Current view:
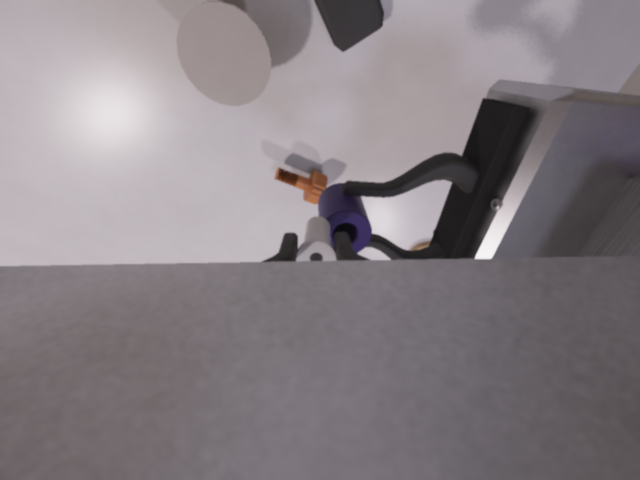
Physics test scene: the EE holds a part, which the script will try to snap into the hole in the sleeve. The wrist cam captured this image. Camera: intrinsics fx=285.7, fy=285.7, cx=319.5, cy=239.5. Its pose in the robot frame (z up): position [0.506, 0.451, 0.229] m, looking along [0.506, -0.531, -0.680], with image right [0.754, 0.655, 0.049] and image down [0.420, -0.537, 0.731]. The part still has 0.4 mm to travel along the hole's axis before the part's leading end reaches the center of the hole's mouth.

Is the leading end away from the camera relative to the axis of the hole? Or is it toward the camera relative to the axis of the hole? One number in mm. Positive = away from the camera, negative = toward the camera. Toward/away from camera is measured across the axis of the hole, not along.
-5.2
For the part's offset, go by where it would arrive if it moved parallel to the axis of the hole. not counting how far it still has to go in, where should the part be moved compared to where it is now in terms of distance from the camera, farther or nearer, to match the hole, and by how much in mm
farther, 5.2 mm
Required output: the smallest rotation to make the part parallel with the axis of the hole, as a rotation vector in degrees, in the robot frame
[0, 3, 0]
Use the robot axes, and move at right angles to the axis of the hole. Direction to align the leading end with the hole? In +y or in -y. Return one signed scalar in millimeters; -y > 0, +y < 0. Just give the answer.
-4.5
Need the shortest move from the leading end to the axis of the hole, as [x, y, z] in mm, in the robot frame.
[11.1, 4.5, 1.3]
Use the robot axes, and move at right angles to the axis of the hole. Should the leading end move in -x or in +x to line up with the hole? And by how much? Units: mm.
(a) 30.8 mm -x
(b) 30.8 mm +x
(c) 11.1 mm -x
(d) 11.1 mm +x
d
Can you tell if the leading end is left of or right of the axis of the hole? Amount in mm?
left, 10.9 mm
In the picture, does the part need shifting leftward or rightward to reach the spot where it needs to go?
It needs shifting rightward.
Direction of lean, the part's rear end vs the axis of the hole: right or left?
left
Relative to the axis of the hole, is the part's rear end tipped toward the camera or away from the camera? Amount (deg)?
toward, 2°
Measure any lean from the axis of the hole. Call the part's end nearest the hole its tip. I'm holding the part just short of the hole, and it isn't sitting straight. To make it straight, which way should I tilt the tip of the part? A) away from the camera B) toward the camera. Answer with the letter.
B
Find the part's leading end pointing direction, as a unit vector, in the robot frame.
[0.23, -0.17, -0.96]
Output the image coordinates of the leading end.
(317,227)
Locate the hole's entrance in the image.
(345,234)
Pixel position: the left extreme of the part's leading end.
(305,228)
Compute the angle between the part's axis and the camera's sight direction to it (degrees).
28°
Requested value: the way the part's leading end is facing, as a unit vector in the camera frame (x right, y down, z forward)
[0.02, -0.51, 0.86]
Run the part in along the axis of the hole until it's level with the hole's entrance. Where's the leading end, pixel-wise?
(317,226)
